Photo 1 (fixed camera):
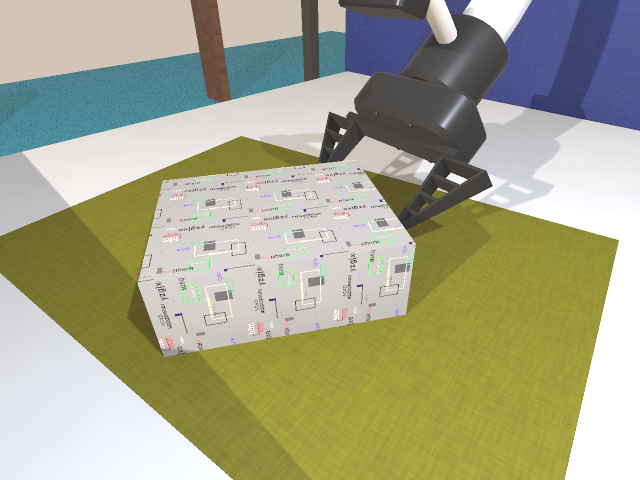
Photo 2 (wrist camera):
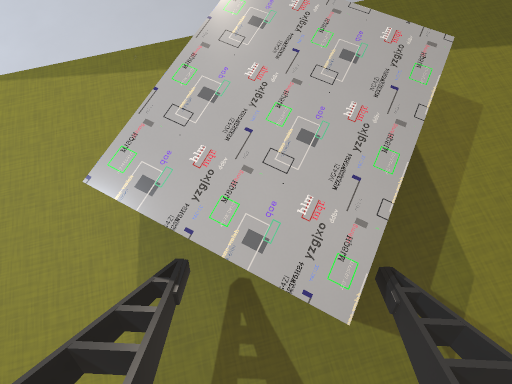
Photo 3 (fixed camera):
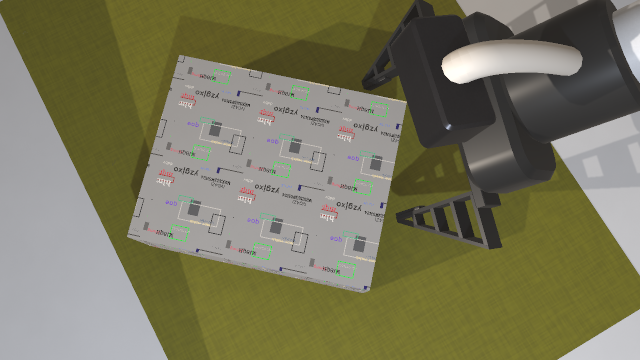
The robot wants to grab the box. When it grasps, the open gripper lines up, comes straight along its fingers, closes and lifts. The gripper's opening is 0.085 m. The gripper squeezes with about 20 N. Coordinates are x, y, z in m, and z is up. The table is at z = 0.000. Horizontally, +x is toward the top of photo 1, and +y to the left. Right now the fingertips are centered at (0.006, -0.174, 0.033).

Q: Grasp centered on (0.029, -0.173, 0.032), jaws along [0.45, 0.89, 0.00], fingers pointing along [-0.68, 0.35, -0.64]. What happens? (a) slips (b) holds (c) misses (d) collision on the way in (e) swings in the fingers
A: a
